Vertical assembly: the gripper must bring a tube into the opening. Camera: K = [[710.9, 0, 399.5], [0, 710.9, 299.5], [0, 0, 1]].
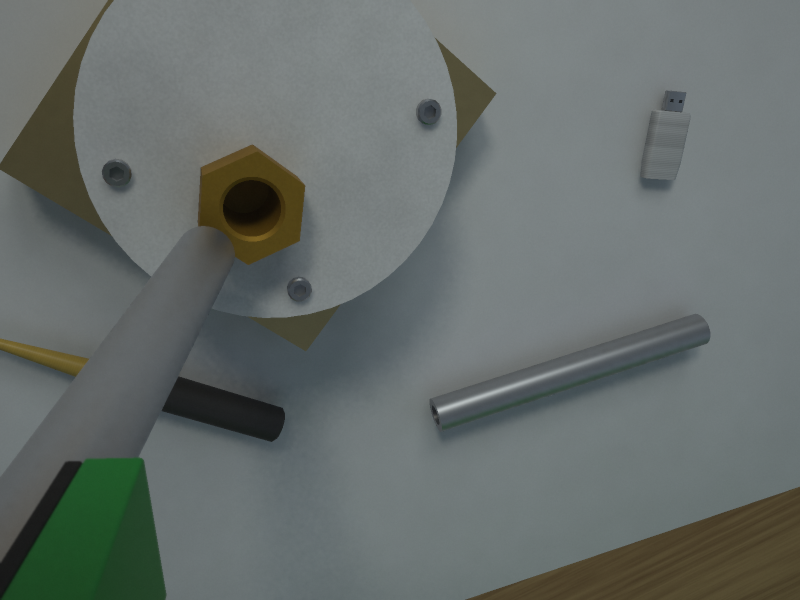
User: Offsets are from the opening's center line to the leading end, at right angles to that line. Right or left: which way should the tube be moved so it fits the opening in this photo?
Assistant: right

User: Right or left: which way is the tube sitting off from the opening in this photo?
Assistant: left

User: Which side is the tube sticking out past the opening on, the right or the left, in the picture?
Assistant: left

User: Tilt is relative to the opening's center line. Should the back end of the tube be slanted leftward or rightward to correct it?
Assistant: It should be slanted rightward.

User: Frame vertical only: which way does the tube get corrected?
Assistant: Toward the top

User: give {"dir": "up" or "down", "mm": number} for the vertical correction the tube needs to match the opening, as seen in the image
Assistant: {"dir": "up", "mm": 8.2}

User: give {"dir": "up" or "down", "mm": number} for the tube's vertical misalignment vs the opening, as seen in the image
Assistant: {"dir": "down", "mm": 8.2}

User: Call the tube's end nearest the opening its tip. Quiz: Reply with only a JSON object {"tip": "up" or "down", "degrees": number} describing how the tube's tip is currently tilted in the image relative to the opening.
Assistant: {"tip": "up", "degrees": 4.0}

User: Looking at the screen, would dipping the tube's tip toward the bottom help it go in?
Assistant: Yes
